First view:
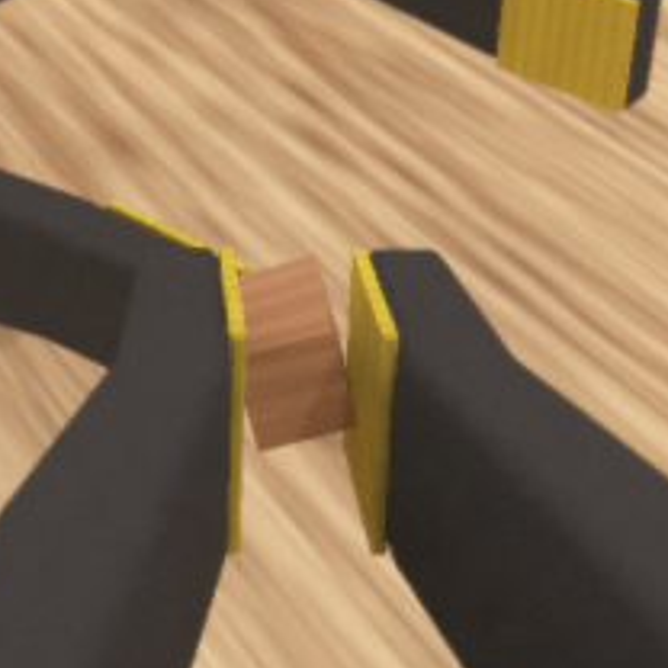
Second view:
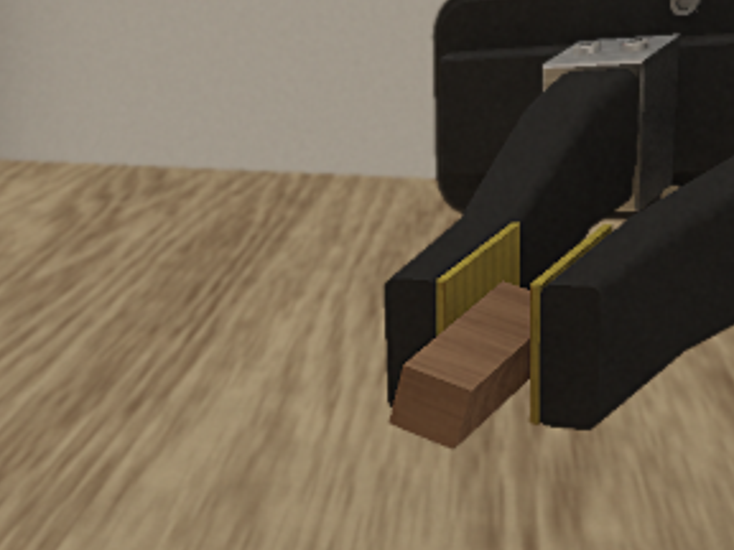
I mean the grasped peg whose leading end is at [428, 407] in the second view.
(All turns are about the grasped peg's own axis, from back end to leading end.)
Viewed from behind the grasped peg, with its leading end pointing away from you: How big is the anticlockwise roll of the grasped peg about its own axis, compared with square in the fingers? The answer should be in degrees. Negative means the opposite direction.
17
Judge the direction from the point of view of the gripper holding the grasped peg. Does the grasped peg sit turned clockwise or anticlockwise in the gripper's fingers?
anticlockwise
